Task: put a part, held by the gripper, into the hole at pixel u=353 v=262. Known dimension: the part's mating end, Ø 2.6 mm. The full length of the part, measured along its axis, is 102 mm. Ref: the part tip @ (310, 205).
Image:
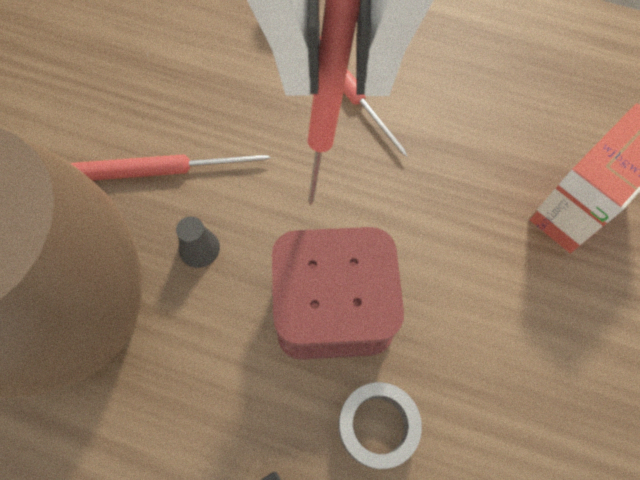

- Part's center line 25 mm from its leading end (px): (316, 168)
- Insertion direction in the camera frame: [-0.02, 0.39, 0.92]
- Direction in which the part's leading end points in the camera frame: [-0.10, 0.47, 0.88]
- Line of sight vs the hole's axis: 21 deg
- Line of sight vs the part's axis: 32 deg

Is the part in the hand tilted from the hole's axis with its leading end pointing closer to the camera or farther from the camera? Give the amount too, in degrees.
6 deg closer

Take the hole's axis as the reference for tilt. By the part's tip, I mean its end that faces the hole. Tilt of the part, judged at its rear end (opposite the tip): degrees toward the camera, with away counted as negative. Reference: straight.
-6°

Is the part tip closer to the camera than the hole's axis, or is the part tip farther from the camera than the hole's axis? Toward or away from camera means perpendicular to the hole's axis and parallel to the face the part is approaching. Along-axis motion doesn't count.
Farther

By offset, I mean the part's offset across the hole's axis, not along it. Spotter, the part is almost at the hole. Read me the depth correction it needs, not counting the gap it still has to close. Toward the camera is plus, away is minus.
+21.5 mm
